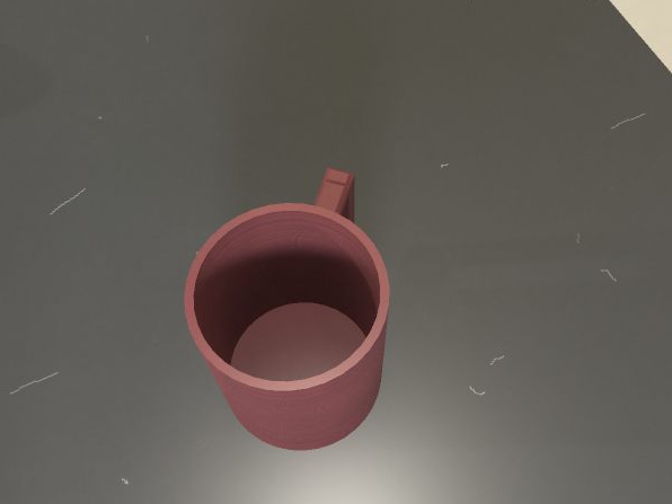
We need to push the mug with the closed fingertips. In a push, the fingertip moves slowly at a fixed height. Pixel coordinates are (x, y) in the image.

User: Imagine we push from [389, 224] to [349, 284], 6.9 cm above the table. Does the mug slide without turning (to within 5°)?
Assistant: No.
